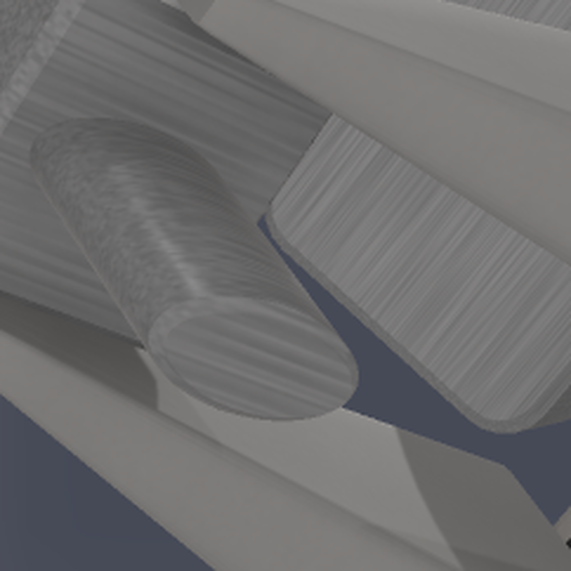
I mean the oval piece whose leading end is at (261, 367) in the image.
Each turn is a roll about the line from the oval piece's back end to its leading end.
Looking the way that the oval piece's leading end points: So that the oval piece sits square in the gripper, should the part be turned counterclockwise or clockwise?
Counterclockwise
